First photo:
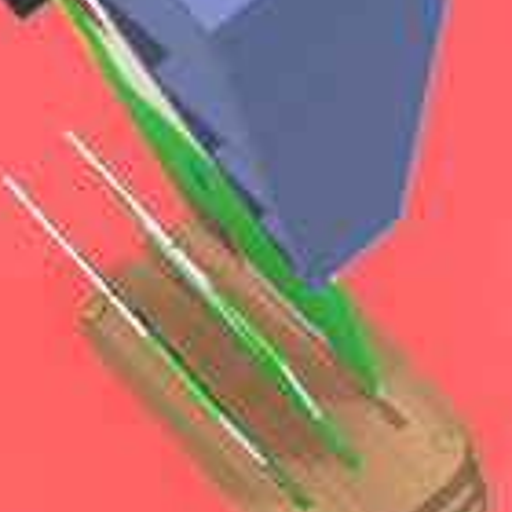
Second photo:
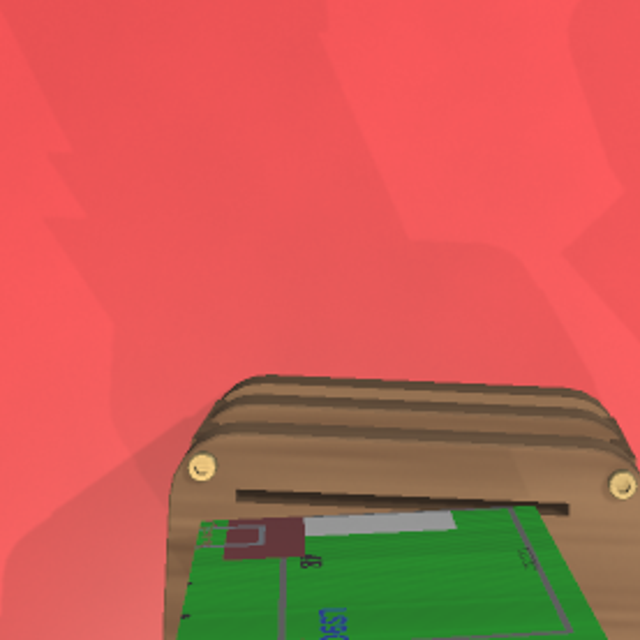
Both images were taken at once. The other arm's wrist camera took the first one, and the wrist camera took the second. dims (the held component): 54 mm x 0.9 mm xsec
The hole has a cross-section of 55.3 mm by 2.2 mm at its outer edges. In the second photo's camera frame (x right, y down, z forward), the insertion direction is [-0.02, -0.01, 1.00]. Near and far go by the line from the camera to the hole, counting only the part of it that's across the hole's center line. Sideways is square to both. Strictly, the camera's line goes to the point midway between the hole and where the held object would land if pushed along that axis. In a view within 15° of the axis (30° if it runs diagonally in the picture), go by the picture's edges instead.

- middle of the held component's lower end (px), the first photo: (287, 305)
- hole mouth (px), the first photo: (312, 330)
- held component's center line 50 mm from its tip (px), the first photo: (224, 189)
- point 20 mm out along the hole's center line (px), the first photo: (286, 286)
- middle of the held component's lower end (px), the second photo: (370, 515)
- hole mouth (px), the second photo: (403, 502)
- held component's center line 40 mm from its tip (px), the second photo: (387, 618)
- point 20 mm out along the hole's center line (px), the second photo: (399, 546)
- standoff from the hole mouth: 4.8 mm
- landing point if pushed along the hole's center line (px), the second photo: (371, 505)
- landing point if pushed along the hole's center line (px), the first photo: (293, 315)
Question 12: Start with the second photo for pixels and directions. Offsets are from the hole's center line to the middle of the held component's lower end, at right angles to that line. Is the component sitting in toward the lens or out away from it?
out
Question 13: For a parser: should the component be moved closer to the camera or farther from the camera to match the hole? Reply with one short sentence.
It should be moved closer to the camera.
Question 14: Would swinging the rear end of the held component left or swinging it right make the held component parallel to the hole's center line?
left
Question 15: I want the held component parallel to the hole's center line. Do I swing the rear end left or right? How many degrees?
left, 6°
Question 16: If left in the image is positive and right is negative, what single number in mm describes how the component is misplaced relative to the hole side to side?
+5.1 mm
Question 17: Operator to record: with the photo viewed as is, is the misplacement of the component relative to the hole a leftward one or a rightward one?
Leftward
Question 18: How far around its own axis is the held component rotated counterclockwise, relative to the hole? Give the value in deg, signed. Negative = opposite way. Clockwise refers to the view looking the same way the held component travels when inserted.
3
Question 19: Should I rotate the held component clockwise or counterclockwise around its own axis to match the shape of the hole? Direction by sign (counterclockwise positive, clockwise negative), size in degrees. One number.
-3
